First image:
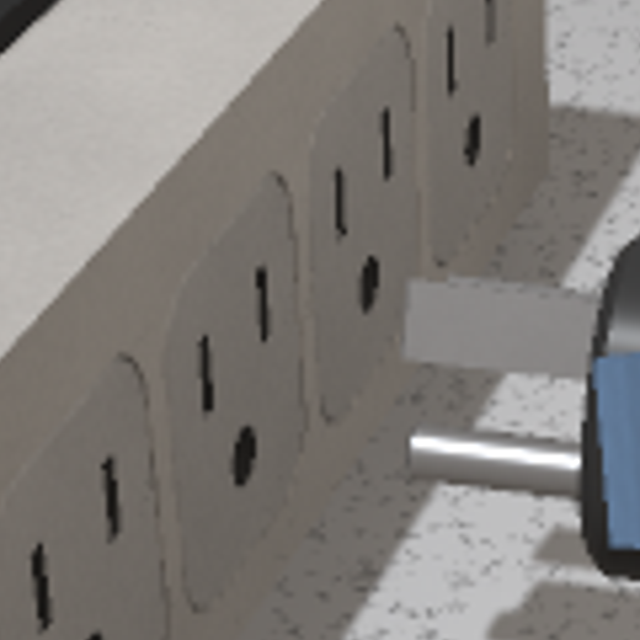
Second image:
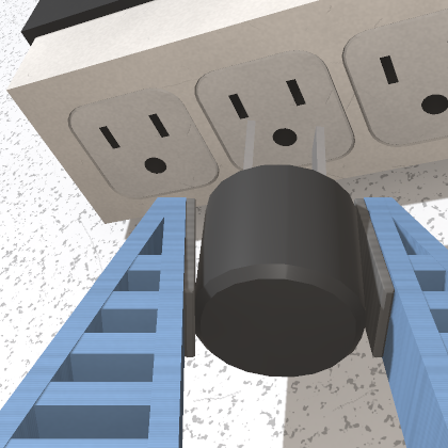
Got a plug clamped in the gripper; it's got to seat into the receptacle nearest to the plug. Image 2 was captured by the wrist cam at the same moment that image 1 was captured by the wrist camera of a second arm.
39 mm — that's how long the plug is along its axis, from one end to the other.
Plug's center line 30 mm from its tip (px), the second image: x=278, y=281
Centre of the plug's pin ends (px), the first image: x=418, y=378
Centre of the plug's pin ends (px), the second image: x=281, y=154
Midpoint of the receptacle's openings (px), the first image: x=239, y=394
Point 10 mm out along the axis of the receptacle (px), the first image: x=356, y=412
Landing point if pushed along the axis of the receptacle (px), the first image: x=251, y=353
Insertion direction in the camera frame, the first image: [-0.98, -0.16, 0.15]
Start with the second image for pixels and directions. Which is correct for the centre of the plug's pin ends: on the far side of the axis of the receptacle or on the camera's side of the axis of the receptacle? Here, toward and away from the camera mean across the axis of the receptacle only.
Camera's side
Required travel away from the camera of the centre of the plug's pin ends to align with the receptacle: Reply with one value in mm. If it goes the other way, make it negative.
+3
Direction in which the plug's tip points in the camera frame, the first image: [-0.98, -0.13, 0.11]
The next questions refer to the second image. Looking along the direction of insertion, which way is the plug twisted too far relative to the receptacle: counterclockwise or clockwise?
clockwise
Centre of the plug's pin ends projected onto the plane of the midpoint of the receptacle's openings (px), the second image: x=285, y=106
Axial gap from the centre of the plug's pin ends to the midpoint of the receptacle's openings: 14 mm
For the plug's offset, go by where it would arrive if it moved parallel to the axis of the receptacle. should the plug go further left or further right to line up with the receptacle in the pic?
further left
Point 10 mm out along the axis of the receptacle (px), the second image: x=272, y=150
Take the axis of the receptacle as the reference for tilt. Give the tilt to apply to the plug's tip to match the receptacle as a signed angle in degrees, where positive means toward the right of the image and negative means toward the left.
+2°
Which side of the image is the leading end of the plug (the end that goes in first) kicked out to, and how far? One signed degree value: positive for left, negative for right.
2°
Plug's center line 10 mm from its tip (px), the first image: x=538, y=393
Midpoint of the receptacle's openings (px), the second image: x=275, y=117
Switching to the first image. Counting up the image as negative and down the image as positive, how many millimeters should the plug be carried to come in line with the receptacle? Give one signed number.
+3 mm
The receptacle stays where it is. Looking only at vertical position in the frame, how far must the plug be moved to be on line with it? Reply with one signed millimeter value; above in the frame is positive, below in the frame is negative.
-3 mm
